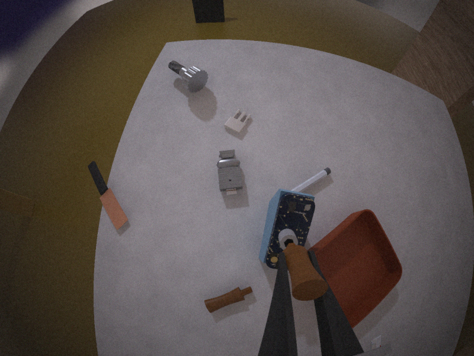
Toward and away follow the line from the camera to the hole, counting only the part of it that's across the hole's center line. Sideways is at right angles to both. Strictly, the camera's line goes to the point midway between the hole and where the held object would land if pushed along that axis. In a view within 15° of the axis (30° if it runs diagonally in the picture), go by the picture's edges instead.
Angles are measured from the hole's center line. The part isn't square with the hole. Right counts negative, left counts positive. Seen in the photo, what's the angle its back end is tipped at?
-2°

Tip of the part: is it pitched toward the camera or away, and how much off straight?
Away, 2°

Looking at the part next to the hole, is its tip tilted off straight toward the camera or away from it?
Its tip is tilted off away from the camera.

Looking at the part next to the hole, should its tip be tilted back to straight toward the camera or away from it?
Its tip should be tilted back toward the camera.

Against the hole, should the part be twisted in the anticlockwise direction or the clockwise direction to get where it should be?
clockwise

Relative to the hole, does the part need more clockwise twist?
Yes.
